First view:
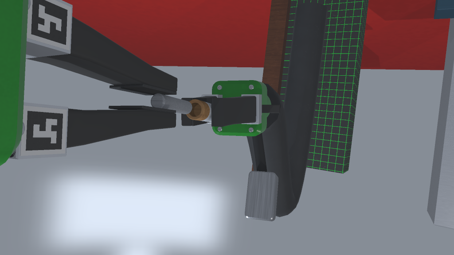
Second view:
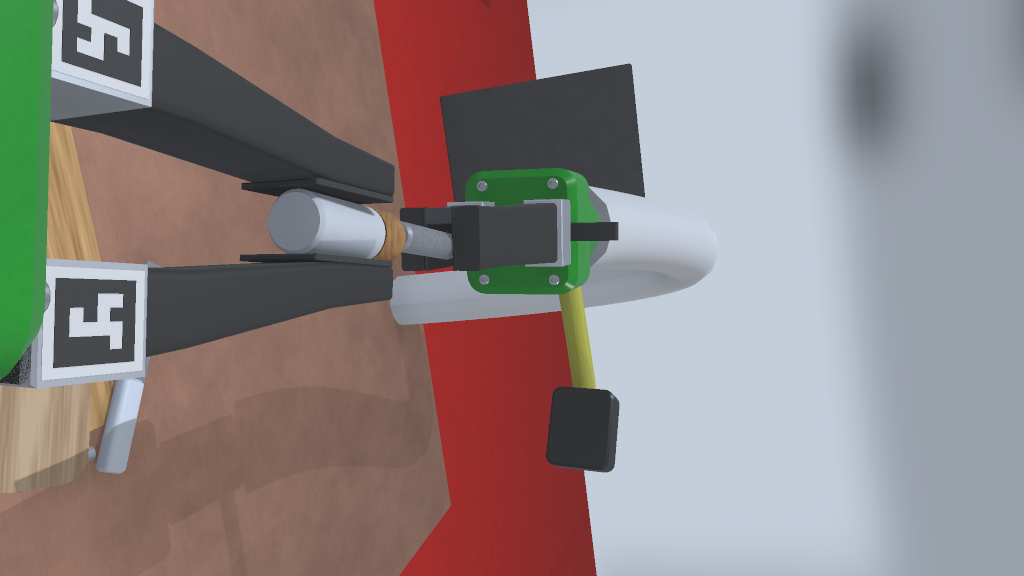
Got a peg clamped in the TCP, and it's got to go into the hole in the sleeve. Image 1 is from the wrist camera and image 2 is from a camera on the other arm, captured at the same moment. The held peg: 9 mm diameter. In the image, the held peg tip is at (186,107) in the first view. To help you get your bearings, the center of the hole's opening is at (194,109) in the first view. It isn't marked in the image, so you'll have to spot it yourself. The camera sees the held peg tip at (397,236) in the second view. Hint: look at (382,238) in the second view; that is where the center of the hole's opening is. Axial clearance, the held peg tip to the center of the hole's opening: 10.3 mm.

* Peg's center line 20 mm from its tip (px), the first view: (173,104)
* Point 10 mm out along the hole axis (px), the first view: (188,108)
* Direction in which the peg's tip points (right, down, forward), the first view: [0.29, 0.03, 0.96]
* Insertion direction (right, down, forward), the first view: [0.29, 0.03, 0.96]
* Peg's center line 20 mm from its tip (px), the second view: (425,241)
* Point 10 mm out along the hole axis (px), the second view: (398,241)
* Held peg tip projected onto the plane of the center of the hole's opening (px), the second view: (380,232)
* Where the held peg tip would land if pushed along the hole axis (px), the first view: (192,108)
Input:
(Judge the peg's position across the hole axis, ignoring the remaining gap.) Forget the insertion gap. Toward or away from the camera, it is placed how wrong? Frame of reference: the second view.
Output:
Too far away from the camera
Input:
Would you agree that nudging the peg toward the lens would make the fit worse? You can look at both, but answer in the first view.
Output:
No
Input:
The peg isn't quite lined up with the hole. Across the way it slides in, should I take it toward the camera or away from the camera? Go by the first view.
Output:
toward
